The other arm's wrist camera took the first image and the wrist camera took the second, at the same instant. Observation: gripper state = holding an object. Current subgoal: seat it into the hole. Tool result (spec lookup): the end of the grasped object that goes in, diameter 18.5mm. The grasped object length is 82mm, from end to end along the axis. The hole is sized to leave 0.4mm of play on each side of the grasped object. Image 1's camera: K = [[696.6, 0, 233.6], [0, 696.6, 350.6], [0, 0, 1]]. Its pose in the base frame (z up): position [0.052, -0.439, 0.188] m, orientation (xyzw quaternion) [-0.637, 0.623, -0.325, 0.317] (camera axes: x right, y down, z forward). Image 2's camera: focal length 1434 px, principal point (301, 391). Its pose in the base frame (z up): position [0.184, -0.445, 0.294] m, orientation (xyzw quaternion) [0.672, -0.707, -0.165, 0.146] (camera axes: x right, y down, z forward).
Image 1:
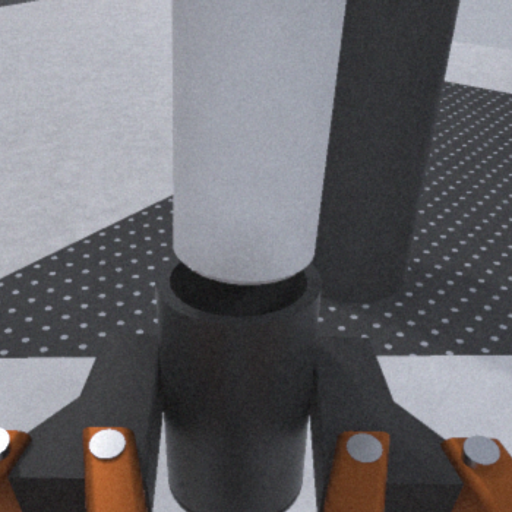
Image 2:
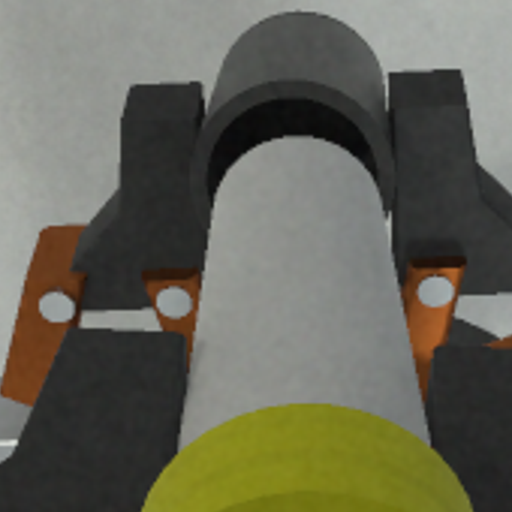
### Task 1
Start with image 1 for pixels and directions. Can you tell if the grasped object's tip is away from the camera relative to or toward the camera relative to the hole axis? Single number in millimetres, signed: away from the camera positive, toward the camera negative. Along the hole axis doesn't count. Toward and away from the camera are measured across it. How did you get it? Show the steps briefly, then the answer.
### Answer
Image 1: tip at (243, 252), hole at (238, 278)
Image 2: tip at (297, 216), hole at (292, 182)
Let g be the gap along the axis, d the offset away from image 1's camera, and s the offset to the right in image 1
s ≈ 0.6 mm
In image 1 it looks 3.4 mm out along the axis: 0.87 g + 0.5 d = 3.4
In image 2 it looks 3.7 mm out along the axis: 0.3 g - 0.94 d - 0.14 s = 3.7
Solving: g = 5.3 mm, d = -2.3 mm
Answer: -2.3
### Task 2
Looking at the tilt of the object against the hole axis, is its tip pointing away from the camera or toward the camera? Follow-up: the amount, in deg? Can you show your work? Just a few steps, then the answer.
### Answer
Tip at (243, 252)
20 mm back along its center line: (252, 97)
If it were straight, that would be at (246, 98)
The difference has a component of 0.4 px away from the camera
At about 2.55 px/mm, that's 0.4 / 2.55 = 0.2 mm
Its back end leans asin(0.2 / 20) = 1° that way, so its tip points toward the camera
Answer: 1° toward
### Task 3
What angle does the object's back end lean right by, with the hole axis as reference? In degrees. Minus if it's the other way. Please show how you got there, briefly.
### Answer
Tip at (243, 252)
20 mm back along its center line: (252, 97)
If it were straight, that would be at (246, 98)
The difference has a component of 6.2 px right
At about 8.68 px/mm, that's 6.2 / 8.68 = 0.7 mm
Its back end leans asin(0.7 / 20) = 2° that way, so its tip points left
Answer: 2
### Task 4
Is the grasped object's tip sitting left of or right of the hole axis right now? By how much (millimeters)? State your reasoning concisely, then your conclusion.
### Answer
Tip at (243, 252), hole at (238, 278)
Gap along the axis ≈ 5.3 mm
Pushed straight in, it lands at (242, 287)
Its miss has a component of 4.5 px right
Scale that way ≈ 7.25 px/mm
Offset = 4.5 / 7.25 = 0.6 mm
Answer: 0.6 mm right
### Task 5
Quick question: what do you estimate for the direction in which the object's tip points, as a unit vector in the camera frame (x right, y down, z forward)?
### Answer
[-0.05, 0.81, 0.58]
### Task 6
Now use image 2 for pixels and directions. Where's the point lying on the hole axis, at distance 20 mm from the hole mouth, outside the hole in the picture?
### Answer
(286, 242)
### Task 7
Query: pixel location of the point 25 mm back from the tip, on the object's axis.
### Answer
(300, 300)
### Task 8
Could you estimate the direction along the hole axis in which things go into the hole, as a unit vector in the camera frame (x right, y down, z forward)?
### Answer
[0.02, -0.43, 0.90]
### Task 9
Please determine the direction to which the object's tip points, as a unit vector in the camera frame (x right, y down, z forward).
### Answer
[-0.01, -0.42, 0.91]
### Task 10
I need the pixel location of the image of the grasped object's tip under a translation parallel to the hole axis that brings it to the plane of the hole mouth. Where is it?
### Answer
(299, 201)
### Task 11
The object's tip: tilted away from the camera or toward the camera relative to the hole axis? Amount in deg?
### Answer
1° away
